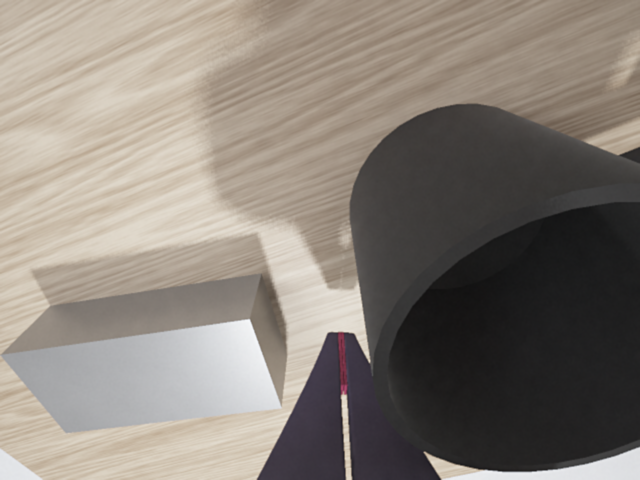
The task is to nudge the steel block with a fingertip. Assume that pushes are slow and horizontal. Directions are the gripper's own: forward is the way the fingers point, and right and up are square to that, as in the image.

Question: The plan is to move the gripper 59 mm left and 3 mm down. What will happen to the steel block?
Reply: It slides, and turns counterclockwise by about 10° (seen from above).

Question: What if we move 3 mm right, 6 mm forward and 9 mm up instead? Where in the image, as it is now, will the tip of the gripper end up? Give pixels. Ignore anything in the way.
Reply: (347, 311)

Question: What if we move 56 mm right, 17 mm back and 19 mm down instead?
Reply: (465, 399)

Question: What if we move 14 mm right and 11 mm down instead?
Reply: (368, 354)
